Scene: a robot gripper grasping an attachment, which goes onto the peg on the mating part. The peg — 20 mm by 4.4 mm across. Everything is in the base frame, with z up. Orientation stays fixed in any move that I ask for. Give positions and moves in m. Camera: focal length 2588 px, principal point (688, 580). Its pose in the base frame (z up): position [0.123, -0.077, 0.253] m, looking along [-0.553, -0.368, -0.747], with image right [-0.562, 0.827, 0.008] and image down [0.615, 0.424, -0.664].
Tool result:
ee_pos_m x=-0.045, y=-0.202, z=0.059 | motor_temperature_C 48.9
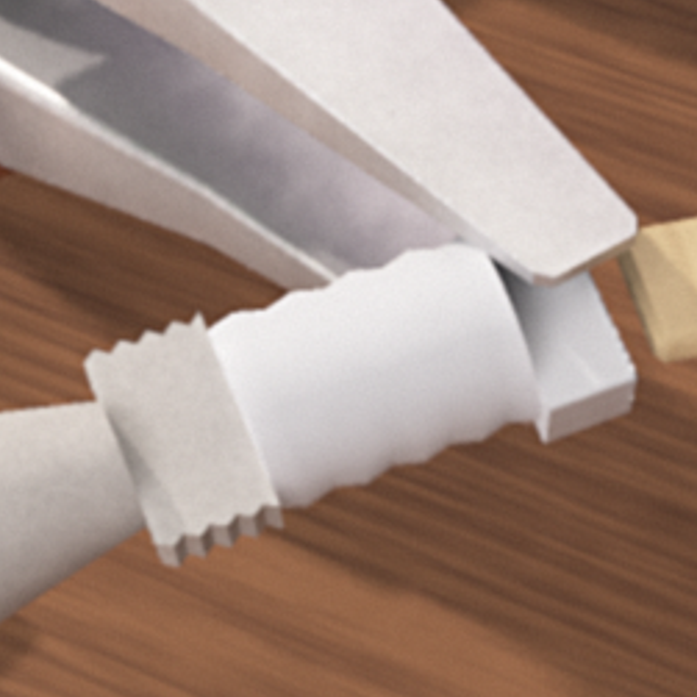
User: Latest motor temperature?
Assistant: 48.9 C
